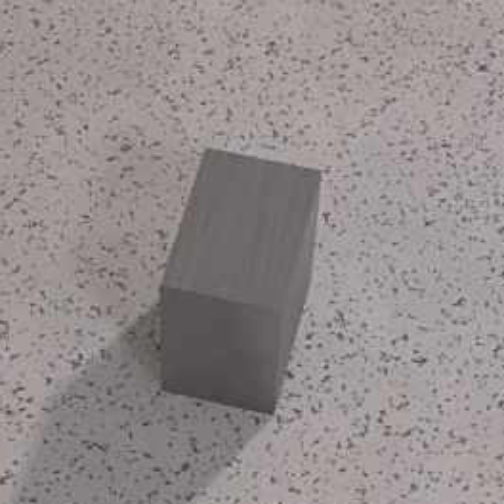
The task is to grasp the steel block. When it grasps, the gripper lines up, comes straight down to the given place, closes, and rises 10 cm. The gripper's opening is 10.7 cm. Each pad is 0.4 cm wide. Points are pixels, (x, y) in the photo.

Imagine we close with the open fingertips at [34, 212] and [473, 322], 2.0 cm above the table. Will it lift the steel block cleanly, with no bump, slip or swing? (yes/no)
yes
